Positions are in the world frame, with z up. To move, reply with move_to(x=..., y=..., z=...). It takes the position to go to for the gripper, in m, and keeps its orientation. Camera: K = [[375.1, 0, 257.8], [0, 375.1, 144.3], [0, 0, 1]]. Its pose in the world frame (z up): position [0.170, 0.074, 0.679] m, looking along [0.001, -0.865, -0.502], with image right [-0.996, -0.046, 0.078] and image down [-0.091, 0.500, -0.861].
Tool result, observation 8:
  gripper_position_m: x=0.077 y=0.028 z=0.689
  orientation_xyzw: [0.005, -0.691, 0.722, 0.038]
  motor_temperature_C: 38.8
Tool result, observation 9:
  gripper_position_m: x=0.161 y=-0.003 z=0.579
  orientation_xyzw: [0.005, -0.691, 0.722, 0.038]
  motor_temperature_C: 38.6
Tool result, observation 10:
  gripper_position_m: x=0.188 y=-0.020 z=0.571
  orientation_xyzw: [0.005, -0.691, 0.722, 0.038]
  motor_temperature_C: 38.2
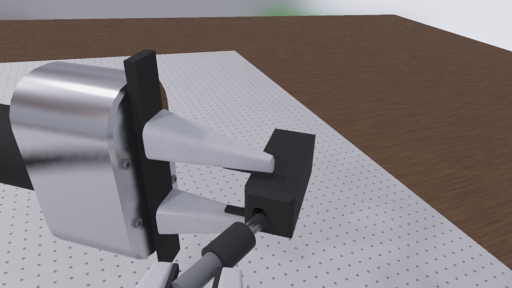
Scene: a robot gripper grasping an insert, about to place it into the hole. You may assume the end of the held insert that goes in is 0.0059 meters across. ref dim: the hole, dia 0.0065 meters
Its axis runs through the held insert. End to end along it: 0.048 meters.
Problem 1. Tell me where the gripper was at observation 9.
x=0.161 y=-0.003 z=0.579
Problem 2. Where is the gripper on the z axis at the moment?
0.571 m
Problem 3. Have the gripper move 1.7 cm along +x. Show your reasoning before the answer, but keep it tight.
Now at x=0.188 y=-0.020 z=0.571
Move by x=0.017 y=0.000 z=0.000
x: 0.188 + 0.017 = 0.205
y: -0.020 + 0.000 = -0.020
z: 0.571 + 0.000 = 0.571
Answer: move_to(x=0.205, y=-0.020, z=0.571)
